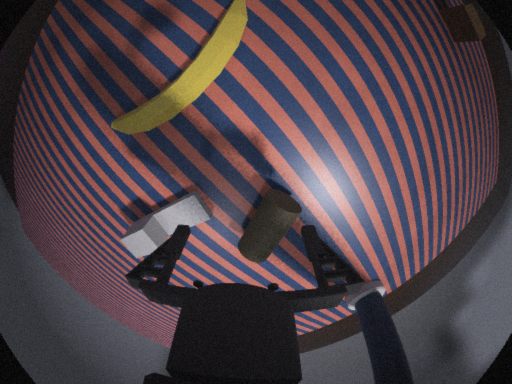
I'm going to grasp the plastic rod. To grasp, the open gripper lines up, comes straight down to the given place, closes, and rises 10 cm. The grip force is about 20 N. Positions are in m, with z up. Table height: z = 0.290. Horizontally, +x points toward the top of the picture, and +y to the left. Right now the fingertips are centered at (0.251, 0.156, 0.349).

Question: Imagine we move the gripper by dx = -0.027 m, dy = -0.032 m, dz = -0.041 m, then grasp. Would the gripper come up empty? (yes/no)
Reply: no
